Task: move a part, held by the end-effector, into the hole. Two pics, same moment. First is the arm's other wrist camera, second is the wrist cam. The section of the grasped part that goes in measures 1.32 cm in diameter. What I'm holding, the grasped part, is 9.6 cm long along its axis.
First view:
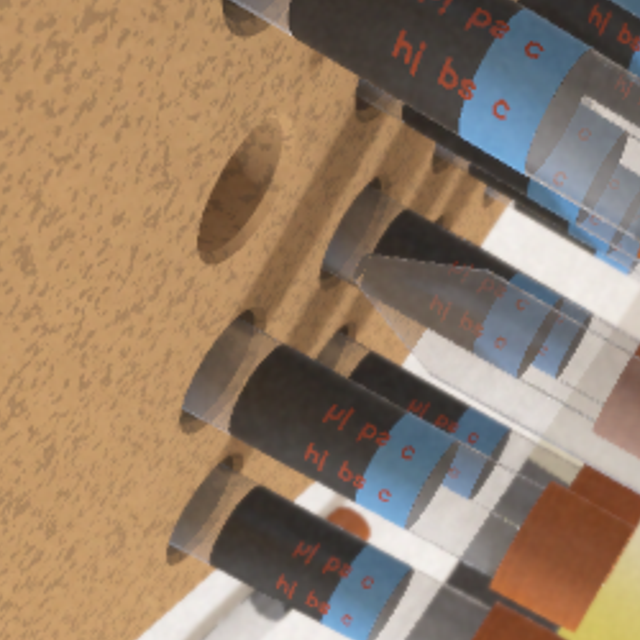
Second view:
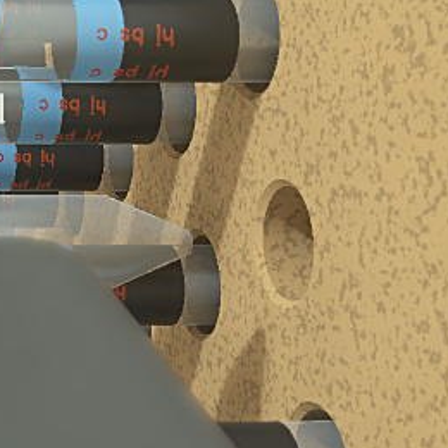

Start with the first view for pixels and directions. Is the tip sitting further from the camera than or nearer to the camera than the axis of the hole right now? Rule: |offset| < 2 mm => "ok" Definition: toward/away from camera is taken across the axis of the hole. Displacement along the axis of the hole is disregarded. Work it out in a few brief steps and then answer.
The first view: tip at x=361, y=267, hole at x=248, y=190
The second view: tip at x=188, y=242, hole at x=282, y=243
Let g be the gap along the axis, d the offset away from the first view's camera, and s the offset downward in the first view
s ≈ 1.1 mm
In the first view it looks 13.1 mm out along the axis: 0.95 g + 0.32 d = 13.1
In the second view it looks -0.1 mm across the axis (down is positive): -0.58 d - 0.81 s = -0.1
Solving: g = 14.2 mm, d = -1.4 mm
Final answer: ok
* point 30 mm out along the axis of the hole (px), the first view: x=498, y=333
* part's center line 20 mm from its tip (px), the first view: x=526, y=361
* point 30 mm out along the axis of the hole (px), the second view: x=73, y=243
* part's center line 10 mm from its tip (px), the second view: x=118, y=242
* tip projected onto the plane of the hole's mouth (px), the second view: x=287, y=242
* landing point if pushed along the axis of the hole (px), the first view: x=239, y=197
